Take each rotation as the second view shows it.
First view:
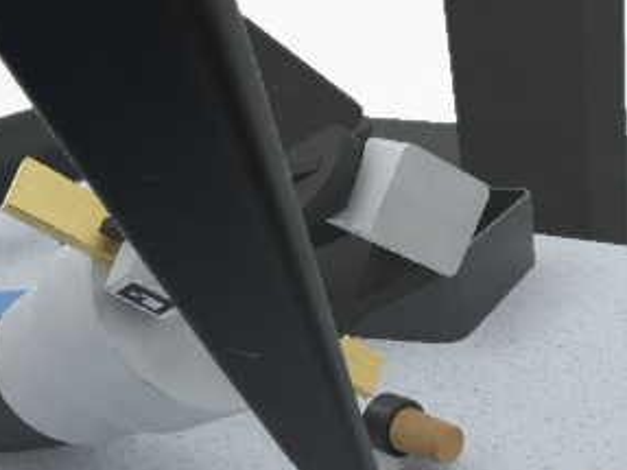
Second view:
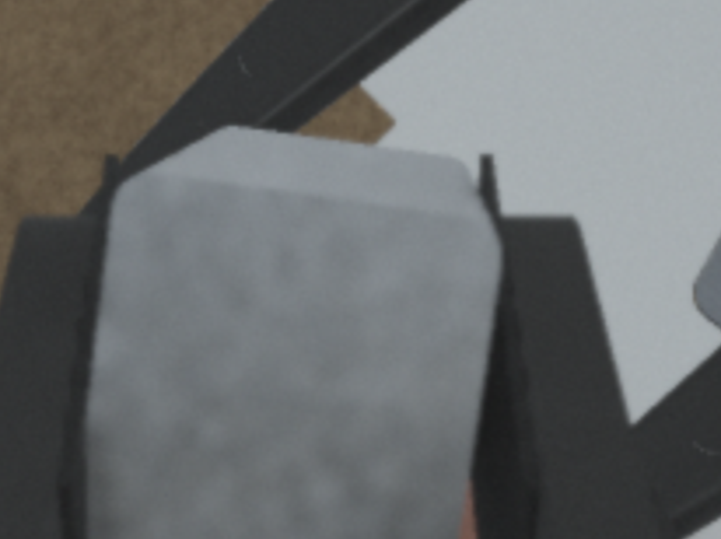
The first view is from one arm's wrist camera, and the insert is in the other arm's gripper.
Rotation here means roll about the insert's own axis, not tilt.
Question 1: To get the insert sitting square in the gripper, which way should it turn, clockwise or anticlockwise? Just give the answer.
Anticlockwise
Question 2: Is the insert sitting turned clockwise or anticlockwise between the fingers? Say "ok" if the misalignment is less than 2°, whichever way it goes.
Clockwise
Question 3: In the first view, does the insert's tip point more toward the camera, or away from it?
Toward
